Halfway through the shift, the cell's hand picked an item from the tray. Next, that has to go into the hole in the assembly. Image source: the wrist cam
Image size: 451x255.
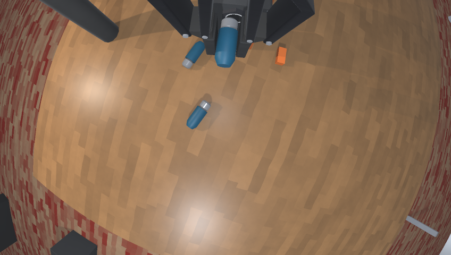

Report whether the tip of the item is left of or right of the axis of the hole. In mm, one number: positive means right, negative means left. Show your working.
Tip at (230, 19), hole at (234, 18)
Gap along the axis ≈ 2.8 mm
Pushed straight in, it lands at (230, 17)
Its miss has a component of 4.5 px left
Scale that way ≈ 0.97 px/mm
Offset = 4.5 / 0.97 = 4.6 mm
=> -4.6
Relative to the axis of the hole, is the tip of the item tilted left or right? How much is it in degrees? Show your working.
Tip at (230, 19)
50 mm back along its center line: (224, 64)
If it were straight, that would be at (225, 64)
The difference has a component of 1.3 px left
At about 1.04 px/mm, that's 1.3 / 1.04 = 1.2 mm
Its rear end leans asin(1.2 / 50) = 1° that way, so its tip points right
=> right, 1 deg
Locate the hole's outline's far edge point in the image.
(234, 22)
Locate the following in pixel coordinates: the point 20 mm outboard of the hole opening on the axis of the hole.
(233, 35)
